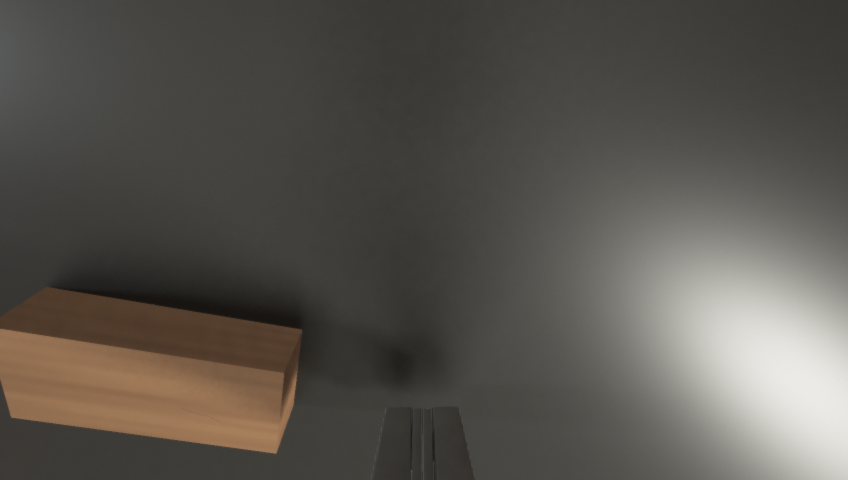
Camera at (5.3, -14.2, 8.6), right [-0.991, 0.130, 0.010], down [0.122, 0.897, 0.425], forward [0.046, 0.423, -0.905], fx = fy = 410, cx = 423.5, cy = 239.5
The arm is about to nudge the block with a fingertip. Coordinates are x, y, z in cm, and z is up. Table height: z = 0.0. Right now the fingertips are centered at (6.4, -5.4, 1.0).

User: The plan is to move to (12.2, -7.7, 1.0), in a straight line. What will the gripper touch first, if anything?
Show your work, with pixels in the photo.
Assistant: Path of the gripper's tip: (422, 424) to (173, 380)
Height above the table: 1.0 cm to 1.0 cm
After 2.5 cm, a finger hits the block at (278, 409).
Answer: The block

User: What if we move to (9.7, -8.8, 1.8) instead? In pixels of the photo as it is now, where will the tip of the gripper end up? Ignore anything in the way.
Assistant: (243, 358)
